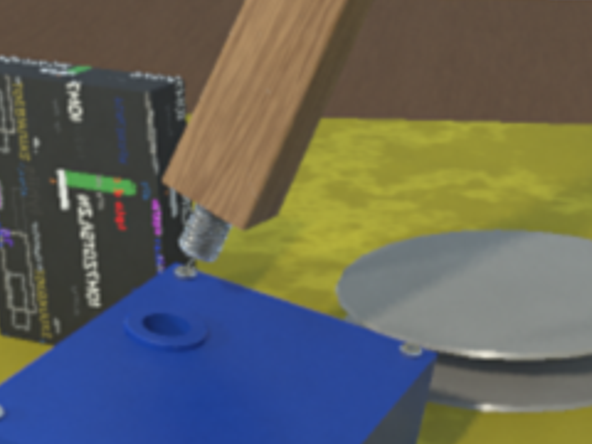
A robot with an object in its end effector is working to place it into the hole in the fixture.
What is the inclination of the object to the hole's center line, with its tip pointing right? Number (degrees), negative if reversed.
-16

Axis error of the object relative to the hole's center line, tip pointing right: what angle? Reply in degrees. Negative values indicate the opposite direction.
-16

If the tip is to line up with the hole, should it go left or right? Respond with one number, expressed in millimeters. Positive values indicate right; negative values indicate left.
-5.1

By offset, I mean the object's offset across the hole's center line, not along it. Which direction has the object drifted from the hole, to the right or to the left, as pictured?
It has drifted to the right.

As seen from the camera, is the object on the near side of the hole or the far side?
far

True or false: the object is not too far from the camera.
False

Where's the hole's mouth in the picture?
(166, 324)

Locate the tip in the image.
(197, 250)

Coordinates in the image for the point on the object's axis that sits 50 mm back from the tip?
(283, 61)

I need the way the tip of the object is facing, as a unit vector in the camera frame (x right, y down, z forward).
[-0.45, 0.78, 0.43]

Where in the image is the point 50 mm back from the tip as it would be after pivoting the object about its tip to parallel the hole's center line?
(224, 44)

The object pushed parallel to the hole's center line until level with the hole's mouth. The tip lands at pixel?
(191, 302)
